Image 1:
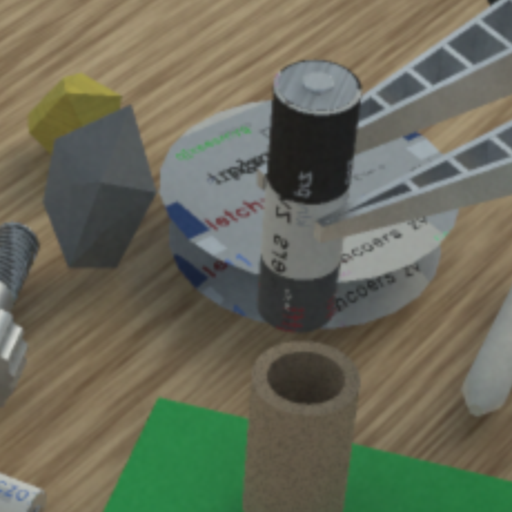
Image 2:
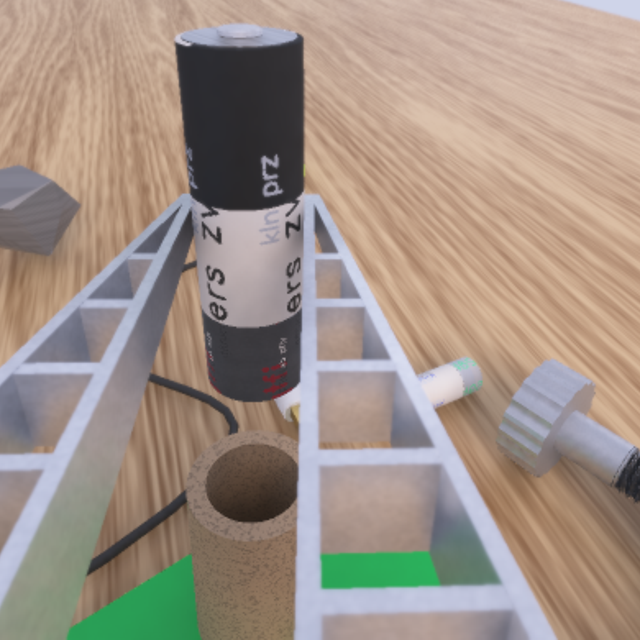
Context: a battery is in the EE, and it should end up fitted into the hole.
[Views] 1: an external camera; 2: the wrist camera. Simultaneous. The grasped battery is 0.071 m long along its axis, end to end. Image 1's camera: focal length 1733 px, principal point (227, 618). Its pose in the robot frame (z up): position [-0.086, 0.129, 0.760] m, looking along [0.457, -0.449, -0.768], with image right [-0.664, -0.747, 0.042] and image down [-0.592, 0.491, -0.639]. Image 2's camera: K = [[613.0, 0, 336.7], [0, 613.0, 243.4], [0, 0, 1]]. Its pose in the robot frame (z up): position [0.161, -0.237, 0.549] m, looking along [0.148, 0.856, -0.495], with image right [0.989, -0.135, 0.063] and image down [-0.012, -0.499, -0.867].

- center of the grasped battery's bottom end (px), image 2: (257, 369)
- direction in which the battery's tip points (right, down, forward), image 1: [-0.04, 0.60, 0.80]
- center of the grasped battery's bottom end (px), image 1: (295, 306)
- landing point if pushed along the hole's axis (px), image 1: (288, 385)
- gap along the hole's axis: 0.028 m
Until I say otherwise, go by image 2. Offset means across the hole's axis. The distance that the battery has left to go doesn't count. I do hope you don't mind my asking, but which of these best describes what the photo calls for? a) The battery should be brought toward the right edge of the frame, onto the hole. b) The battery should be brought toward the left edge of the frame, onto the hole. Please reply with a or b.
b
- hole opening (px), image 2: (253, 480)
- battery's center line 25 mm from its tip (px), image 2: (251, 271)
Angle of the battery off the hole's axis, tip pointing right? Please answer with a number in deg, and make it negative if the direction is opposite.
2
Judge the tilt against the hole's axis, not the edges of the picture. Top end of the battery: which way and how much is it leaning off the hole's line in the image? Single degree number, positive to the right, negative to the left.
-2°
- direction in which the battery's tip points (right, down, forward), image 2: [-0.02, 0.88, 0.47]
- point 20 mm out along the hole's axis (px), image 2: (253, 418)
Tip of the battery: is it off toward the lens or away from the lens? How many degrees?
Toward the lens, 2°
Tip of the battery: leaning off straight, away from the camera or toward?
Toward
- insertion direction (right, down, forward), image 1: [-0.04, 0.64, 0.77]
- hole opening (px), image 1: (305, 377)
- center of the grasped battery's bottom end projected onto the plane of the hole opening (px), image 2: (257, 459)
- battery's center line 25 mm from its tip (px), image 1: (302, 233)
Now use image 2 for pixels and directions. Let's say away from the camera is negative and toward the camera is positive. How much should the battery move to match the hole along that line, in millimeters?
+6 mm
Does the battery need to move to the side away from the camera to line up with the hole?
No
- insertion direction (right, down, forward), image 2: [-0.06, 0.87, 0.49]
